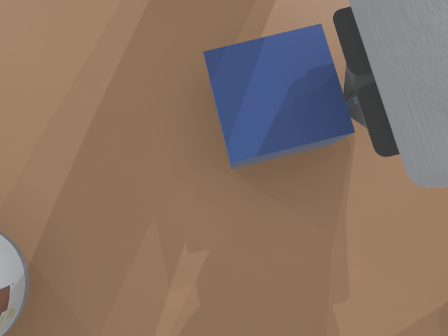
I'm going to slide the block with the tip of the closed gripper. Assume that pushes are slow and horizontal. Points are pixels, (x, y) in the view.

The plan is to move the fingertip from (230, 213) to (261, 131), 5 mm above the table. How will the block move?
It slides, and turns clockwise by about 10° (seen from above).
